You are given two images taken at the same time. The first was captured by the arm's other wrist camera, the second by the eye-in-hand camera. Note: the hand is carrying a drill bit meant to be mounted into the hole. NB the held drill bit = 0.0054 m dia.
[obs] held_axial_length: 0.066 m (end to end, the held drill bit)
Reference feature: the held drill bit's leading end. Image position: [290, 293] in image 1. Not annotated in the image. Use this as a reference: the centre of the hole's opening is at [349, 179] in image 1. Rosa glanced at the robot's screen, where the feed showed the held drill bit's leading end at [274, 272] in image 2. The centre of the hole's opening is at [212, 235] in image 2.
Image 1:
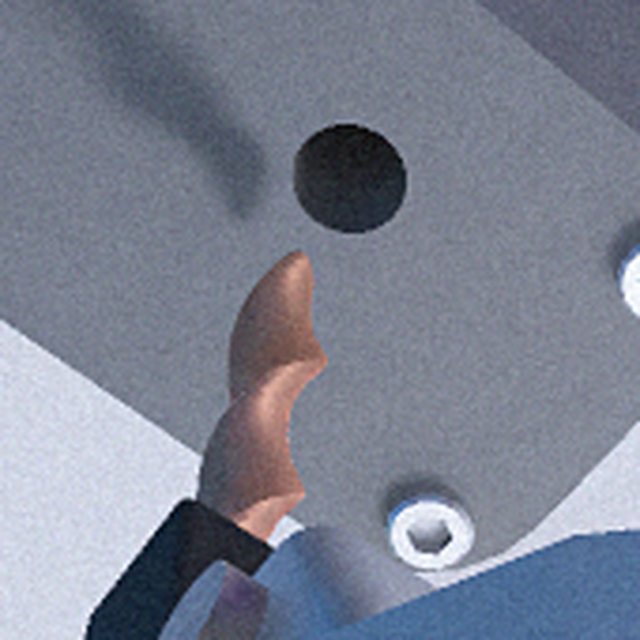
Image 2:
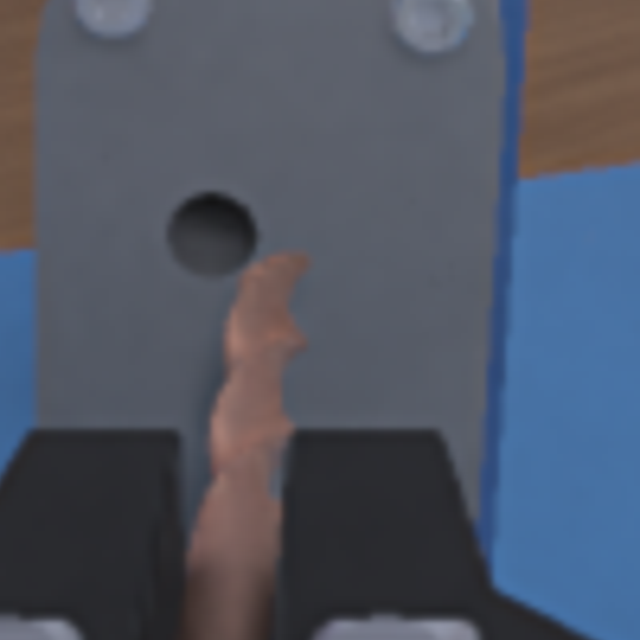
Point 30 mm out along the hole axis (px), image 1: [309, 435]
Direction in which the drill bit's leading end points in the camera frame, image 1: [0.00, -0.65, 0.76]
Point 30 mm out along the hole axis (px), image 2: [164, 419]
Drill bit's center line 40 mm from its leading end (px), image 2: [240, 561]
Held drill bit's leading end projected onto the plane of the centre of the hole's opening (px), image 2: [281, 237]
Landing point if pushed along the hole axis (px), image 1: [300, 242]
